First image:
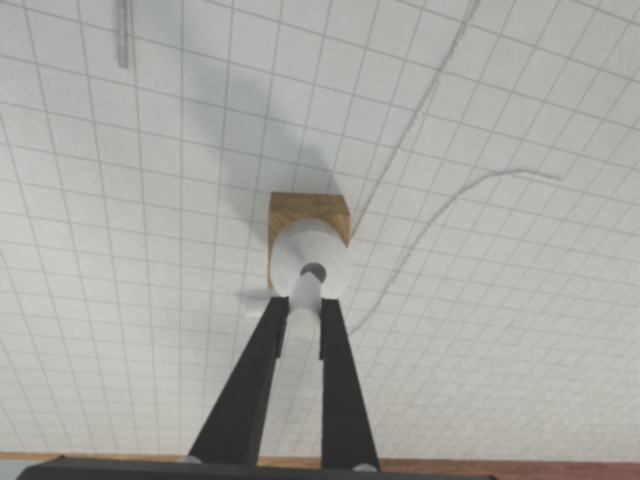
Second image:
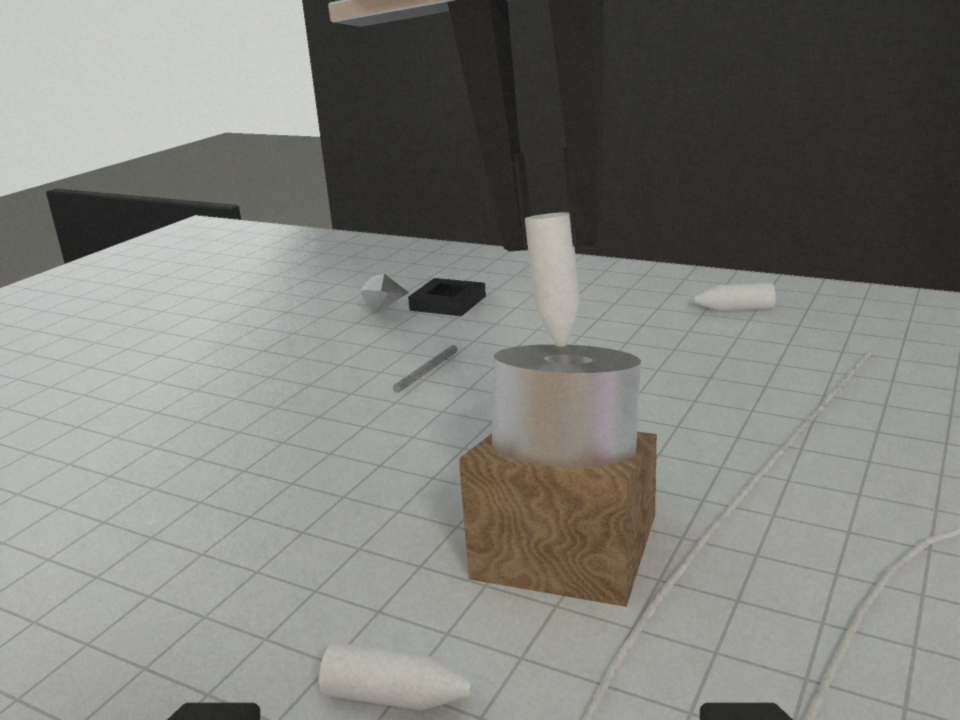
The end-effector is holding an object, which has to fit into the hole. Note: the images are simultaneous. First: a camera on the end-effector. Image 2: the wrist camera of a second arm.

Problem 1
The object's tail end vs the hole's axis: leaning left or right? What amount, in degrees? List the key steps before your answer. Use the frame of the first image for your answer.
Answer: Tip at (309, 274)
30 mm back along its center line: (305, 304)
If it were straight, that would be at (313, 300)
The difference has a component of 8.4 px left
At about 2.03 px/mm, that's 8.4 / 2.03 = 4.1 mm
Its tail end leans asin(4.1 / 30) = 8° that way, so its tip points right
Answer: 8 degrees left
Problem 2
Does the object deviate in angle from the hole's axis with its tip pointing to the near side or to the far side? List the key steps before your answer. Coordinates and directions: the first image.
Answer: If it were straight, the object would be seen about 25° from end-on
It's seen about 29° from end-on
Its tail end leans 29 - 25 = 4° to the far side, so its tip points to the near side
Answer: Near side
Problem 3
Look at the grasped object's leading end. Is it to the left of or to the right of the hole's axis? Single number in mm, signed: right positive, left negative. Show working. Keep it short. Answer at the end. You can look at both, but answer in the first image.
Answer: Tip at (309, 274), hole at (313, 274)
Gap along the axis ≈ 4.3 mm
Pushed straight in, it lands at (308, 271)
Its miss has a component of 4.2 px left
Scale that way ≈ 1.67 px/mm
Offset = 4.2 / 1.67 = 2.5 mm
Answer: -2.5
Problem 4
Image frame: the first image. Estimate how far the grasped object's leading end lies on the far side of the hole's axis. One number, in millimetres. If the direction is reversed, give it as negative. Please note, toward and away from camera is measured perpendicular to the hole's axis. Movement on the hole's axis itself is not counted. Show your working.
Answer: The first image: tip at (309, 274), hole at (313, 274)
The second image: tip at (561, 345), hole at (568, 359)
Let g be the gap along the axis, d the offset away from the first image's camera, and s the offset to the right in the first image
s ≈ -2.5 mm
In the first image it looks -0.6 mm out along the axis: 0.42 g + 0.91 d + 0.01 s = -0.6
In the second image it looks 4.7 mm out along the axis: 0.98 g - 0.19 d - 0.01 s = 4.7
Solving: g = 4.3 mm, d = -2.6 mm
Answer: -2.6
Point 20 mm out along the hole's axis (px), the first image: (316, 290)
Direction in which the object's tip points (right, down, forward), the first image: [0.02, -0.39, 0.92]
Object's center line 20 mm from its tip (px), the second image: (555, 287)
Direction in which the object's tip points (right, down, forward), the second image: [0.12, 0.96, 0.24]
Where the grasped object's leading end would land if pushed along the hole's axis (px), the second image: (561, 357)
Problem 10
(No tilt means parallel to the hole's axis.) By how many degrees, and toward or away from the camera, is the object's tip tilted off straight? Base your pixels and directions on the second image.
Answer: 3 degrees, away from the camera.
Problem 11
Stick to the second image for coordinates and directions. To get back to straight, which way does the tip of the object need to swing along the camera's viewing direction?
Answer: Toward the camera
